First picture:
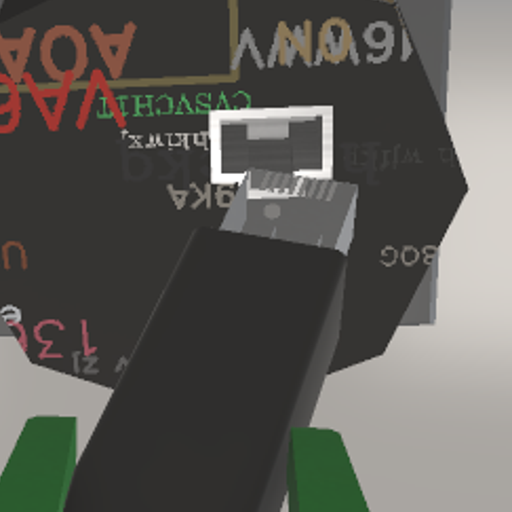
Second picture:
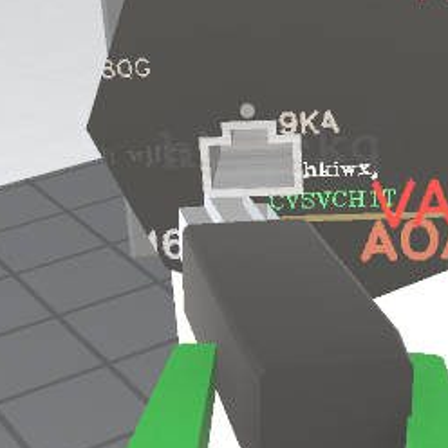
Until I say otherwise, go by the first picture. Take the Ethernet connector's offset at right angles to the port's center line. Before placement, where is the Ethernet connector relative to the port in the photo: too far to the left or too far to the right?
It's too far to the right.

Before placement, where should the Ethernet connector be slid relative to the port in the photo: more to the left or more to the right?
It should be slid more to the left.

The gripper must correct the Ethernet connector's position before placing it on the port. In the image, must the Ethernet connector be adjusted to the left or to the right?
To the left

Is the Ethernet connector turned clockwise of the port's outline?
Yes.

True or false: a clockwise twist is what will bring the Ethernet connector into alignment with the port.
False

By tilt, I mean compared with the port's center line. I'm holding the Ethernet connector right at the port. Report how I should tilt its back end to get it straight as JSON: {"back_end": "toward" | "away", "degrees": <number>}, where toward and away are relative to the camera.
{"back_end": "toward", "degrees": 6}

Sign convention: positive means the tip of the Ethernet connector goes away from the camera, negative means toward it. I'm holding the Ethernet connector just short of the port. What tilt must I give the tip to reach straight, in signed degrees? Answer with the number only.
6

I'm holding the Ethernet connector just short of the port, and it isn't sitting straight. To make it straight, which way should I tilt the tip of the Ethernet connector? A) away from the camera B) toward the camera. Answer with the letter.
A

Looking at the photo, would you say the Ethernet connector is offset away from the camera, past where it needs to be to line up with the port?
No

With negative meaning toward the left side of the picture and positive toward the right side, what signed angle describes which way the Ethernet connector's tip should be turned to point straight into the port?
-16°
